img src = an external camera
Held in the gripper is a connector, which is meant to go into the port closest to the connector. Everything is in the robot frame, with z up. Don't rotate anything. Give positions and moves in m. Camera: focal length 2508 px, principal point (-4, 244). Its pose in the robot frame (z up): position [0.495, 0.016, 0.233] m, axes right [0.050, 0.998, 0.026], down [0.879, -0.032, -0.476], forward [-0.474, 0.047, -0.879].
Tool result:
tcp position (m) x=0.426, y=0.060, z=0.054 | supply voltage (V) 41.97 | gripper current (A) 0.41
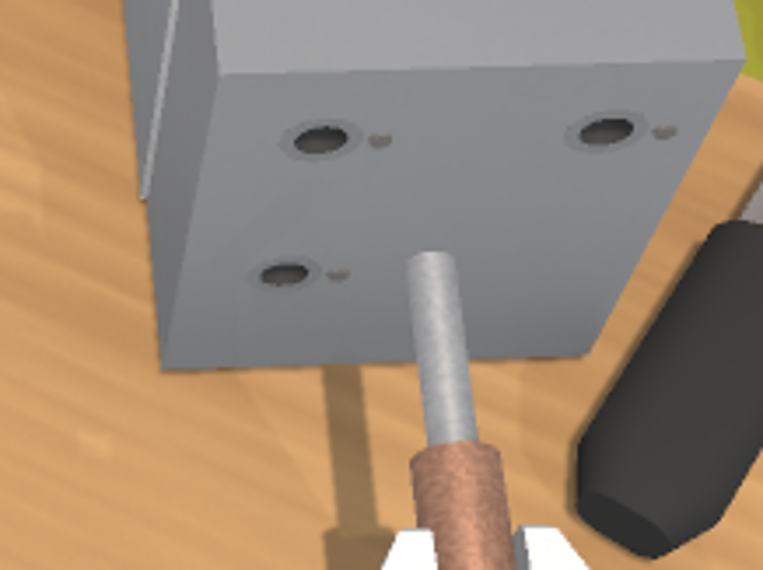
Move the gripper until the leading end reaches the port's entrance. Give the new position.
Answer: x=0.411, y=0.054, z=0.048
